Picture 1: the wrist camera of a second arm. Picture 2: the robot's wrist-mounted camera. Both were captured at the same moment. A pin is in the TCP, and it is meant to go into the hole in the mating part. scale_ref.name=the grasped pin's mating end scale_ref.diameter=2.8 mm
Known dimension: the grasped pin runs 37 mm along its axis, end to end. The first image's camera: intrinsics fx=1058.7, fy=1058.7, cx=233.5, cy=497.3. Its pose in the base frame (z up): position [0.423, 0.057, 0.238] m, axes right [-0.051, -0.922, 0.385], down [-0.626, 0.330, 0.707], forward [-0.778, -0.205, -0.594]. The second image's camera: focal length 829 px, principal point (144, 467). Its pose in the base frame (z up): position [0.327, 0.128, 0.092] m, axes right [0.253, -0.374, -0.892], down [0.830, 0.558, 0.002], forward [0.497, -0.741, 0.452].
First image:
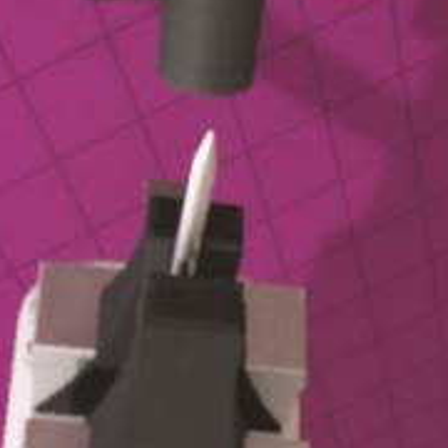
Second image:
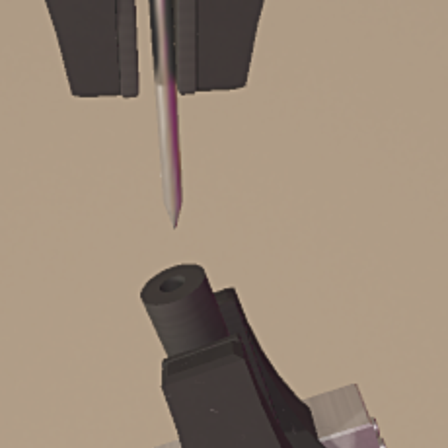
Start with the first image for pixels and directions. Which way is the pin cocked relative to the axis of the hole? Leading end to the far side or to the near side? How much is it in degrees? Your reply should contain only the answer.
Near side, 16.7°

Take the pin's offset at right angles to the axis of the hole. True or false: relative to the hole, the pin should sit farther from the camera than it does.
False

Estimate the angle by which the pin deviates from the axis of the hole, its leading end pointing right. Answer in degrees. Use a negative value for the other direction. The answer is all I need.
4.1
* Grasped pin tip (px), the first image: (212, 130)
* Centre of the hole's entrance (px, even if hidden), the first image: (205, 75)
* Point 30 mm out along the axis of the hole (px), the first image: (178, 318)
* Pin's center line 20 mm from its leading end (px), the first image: (185, 254)
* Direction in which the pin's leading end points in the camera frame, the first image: [0.18, -0.48, -0.86]
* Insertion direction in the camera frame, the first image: [0.13, -0.72, -0.69]
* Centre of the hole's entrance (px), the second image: (172, 283)
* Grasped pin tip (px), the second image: (174, 227)
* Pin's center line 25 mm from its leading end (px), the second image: (162, 36)
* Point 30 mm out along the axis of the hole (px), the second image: (86, 82)
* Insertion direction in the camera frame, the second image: [0.37, 0.69, 0.62]
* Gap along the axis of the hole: 7 mm
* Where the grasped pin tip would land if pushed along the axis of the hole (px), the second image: (192, 271)
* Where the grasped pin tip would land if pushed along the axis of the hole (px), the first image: (220, 64)

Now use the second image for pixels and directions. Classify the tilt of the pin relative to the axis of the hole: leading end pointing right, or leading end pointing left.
Left
